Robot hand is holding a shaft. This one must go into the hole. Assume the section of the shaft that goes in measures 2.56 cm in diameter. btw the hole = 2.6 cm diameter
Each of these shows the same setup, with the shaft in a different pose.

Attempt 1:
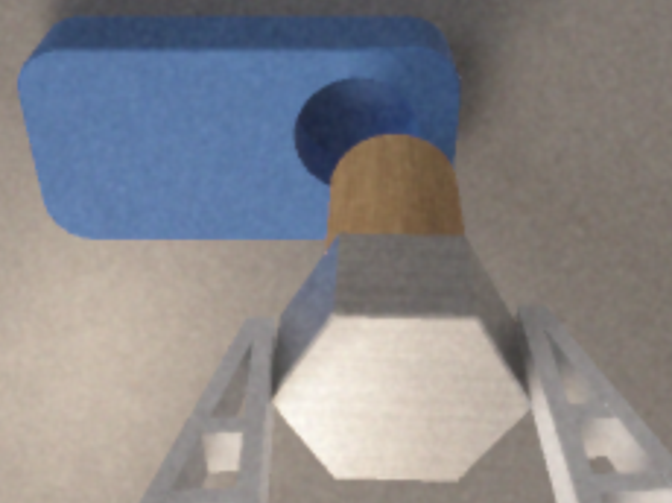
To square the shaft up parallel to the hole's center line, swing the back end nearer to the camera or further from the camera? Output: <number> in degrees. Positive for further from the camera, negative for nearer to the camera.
0

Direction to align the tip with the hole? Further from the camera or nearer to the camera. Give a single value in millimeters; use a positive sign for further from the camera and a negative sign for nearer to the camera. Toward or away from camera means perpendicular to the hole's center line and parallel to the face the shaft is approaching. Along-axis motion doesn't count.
-8
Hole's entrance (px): (356, 136)
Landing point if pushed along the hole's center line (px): (390, 166)

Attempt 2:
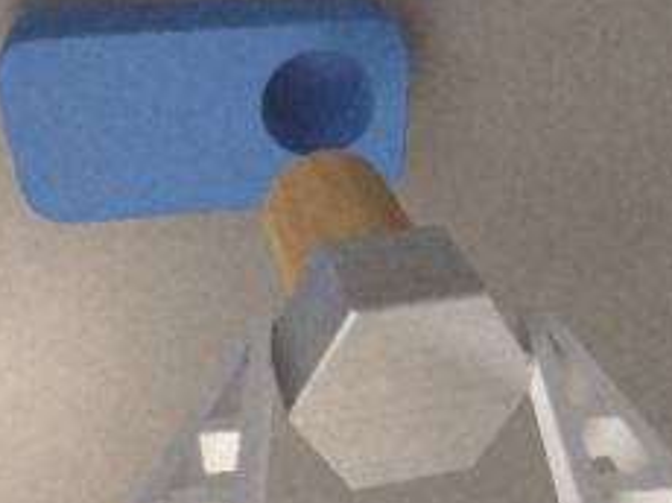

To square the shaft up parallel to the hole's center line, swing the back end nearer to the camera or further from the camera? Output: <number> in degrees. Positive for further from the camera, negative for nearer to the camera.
2

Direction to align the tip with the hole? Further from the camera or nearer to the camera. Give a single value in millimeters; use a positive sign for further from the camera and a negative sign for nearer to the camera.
-8
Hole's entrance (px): (318, 105)
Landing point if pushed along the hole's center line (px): (307, 143)
